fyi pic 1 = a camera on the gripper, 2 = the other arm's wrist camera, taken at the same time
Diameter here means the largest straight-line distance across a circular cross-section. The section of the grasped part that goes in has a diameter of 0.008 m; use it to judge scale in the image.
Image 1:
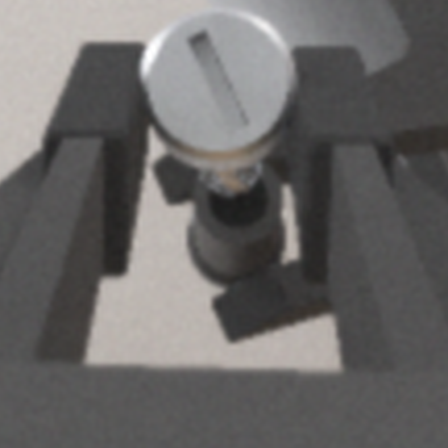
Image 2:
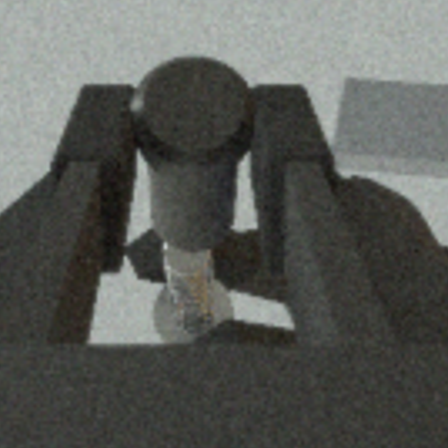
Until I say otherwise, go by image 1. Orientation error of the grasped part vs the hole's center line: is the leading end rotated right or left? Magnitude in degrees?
right, 2 degrees
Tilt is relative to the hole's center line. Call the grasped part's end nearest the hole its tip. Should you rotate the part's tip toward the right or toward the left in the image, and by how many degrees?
Toward the left, 2°
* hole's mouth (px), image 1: (238,198)
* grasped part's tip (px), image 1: (229,163)
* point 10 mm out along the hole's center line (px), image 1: (239,182)
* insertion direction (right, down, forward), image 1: [0.04, 0.26, 0.96]
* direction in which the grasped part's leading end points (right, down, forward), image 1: [0.07, 0.22, 0.97]
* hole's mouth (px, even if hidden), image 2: (193,212)
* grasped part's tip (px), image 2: (186,252)
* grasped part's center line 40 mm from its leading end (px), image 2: (193,319)
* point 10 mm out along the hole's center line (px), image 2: (193,238)
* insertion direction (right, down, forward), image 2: [-0.01, -0.45, -0.89]
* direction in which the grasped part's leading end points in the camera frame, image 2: [-0.04, -0.41, -0.91]
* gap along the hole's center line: 18.4 mm
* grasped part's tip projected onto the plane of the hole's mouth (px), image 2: (186,206)
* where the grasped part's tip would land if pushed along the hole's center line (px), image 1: (229,195)
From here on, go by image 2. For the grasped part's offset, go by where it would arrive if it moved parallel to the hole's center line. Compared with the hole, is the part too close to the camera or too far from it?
Too far
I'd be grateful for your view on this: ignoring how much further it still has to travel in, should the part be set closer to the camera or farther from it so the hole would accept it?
closer
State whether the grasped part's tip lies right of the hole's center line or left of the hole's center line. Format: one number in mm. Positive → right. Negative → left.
-1.0
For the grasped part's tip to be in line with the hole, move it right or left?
right
